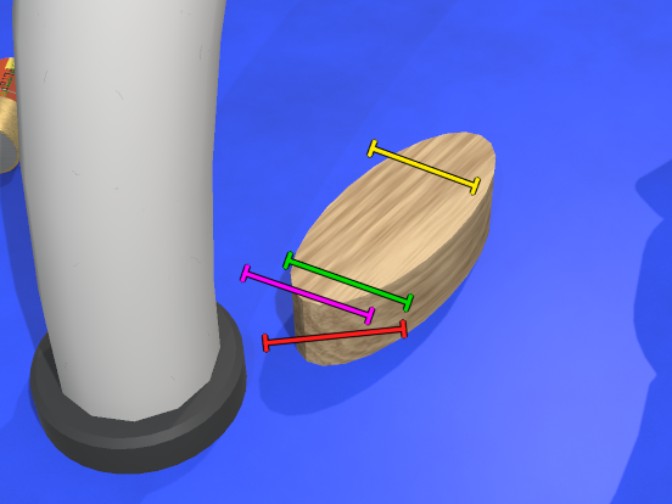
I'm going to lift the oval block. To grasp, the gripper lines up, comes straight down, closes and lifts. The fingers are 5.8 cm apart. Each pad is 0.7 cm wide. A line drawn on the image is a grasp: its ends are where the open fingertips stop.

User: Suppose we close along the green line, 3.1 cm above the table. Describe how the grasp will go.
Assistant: It's held firmly, and lifts cleanly.
